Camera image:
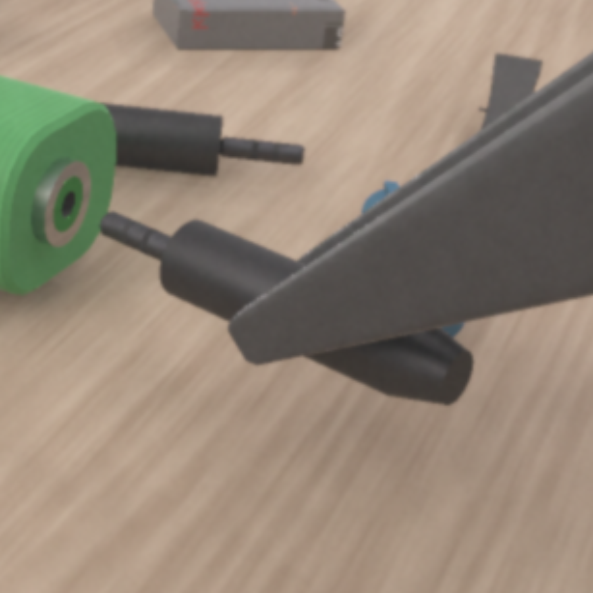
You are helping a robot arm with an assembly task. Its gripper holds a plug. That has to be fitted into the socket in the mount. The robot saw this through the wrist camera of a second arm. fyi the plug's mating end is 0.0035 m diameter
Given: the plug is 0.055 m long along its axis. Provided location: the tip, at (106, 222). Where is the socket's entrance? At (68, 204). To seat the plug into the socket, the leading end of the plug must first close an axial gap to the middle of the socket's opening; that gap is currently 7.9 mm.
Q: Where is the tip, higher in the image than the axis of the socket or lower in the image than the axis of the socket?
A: Lower
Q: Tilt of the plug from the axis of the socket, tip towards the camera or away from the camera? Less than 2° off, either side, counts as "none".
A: Away
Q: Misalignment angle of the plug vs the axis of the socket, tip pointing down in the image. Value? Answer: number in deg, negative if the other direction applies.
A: -6
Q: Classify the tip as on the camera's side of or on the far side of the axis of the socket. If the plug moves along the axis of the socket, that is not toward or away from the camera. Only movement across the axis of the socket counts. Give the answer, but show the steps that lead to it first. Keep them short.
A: Tip at (106, 222), socket at (68, 204)
Gap along the axis ≈ 7.9 mm
Pushed straight in, it lands at (55, 206)
Its miss has a component of 11.8 px towards the camera
Scale that way ≈ 3.35 px/mm
Offset = 11.8 / 3.35 = 3.5 mm
Answer: Camera's side
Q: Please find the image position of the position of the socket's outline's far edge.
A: (74, 206)
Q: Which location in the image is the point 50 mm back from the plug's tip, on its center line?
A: (423, 362)
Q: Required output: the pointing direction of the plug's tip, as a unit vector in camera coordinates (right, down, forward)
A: [-0.75, -0.33, 0.57]
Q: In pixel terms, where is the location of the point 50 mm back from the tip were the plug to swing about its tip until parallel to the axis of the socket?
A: (466, 331)
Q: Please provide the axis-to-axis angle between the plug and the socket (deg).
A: 14°
